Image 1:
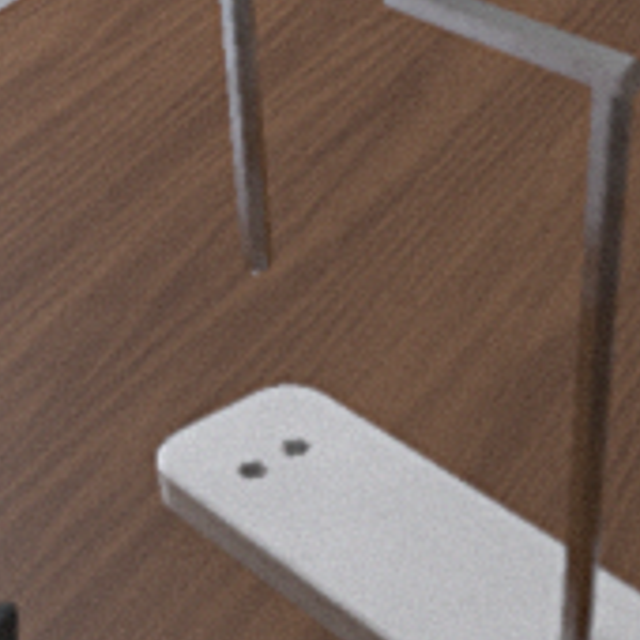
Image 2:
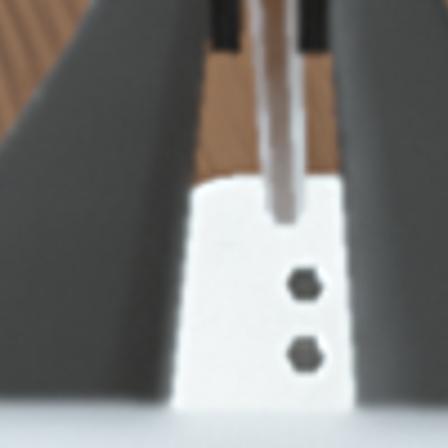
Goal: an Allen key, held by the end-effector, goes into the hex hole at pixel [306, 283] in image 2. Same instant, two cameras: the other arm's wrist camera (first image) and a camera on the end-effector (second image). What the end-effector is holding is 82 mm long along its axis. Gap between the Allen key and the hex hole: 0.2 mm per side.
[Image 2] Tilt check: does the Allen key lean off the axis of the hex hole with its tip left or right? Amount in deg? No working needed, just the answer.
2° right
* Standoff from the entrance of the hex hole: 29 mm
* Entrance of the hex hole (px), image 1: (295, 447)
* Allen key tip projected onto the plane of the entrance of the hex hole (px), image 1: (272, 445)
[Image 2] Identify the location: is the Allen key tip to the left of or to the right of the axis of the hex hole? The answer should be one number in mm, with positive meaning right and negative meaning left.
-2
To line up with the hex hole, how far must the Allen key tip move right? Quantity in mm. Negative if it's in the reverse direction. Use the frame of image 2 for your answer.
2
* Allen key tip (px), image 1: (258, 266)
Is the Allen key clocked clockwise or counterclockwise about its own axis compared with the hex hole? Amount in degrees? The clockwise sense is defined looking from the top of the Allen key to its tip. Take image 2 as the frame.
Can't tell exactly from this view: probably between 12° clockwise and 17° counterclockwise. I'd look again from closer, or from another side.
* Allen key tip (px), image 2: (285, 209)
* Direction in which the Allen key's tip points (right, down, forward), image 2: [0.03, 0.54, 0.84]
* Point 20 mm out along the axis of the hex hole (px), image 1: (286, 324)
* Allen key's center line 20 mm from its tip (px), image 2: (281, 125)
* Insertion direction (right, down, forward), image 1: [0.03, 0.79, 0.62]
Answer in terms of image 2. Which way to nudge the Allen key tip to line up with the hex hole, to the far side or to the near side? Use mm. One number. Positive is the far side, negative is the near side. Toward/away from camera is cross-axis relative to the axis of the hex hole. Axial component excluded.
2
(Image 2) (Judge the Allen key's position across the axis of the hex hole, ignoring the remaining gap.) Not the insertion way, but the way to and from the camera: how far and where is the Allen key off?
2 mm too close to the camera
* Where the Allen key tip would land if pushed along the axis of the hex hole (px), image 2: (282, 302)
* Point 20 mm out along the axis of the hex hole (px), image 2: (310, 219)
